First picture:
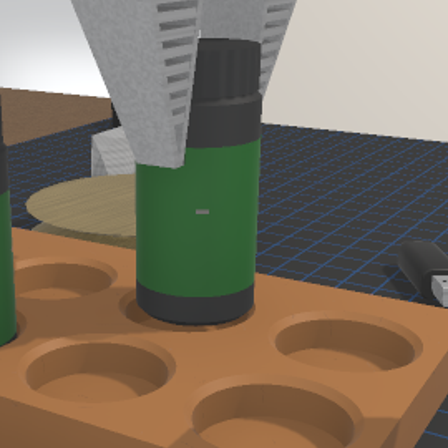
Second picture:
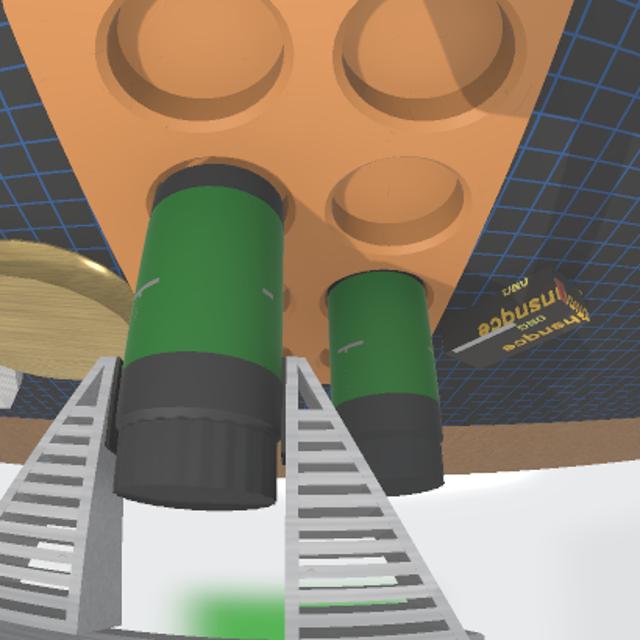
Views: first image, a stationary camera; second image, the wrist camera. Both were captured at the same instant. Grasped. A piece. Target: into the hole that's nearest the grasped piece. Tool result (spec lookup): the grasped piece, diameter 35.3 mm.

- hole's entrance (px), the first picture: (186, 304)
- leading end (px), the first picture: (194, 305)
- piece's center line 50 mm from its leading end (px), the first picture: (197, 142)
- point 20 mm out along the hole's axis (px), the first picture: (187, 242)
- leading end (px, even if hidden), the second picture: (218, 205)
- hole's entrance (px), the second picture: (220, 211)
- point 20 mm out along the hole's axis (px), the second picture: (214, 270)
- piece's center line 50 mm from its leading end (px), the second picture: (202, 376)
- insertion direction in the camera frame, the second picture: [0.00, -0.90, 0.44]
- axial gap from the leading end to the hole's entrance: 0.1 mm
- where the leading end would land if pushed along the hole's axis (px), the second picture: (218, 205)
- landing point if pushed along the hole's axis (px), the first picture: (194, 306)
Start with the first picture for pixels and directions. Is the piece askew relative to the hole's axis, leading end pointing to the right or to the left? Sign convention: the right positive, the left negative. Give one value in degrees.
0
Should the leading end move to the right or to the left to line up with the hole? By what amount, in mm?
left, 2.4 mm
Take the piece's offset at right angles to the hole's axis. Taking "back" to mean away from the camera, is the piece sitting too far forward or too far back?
too far forward
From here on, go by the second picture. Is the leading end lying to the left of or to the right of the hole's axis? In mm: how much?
left, 0.6 mm
